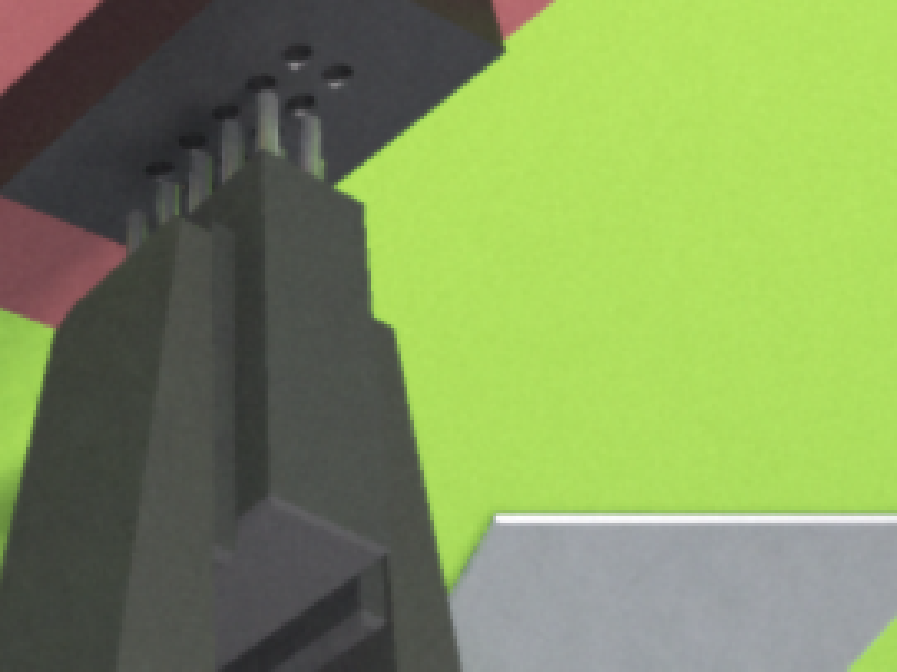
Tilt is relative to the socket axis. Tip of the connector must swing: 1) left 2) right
1
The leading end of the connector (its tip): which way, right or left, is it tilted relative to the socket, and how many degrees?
Right, 6°
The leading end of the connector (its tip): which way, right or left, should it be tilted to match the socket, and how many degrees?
Left, 6°
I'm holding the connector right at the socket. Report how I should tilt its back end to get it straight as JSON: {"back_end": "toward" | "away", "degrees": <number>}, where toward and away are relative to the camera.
{"back_end": "away", "degrees": 6}
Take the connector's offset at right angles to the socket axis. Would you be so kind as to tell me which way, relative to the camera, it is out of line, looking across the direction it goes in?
Away from the camera
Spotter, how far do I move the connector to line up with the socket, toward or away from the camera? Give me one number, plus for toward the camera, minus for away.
+1.9 mm
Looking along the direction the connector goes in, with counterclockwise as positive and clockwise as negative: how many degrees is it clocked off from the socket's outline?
3°
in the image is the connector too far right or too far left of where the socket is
too far left
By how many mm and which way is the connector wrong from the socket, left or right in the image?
2.1 mm left
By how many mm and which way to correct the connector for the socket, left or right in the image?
2.1 mm right
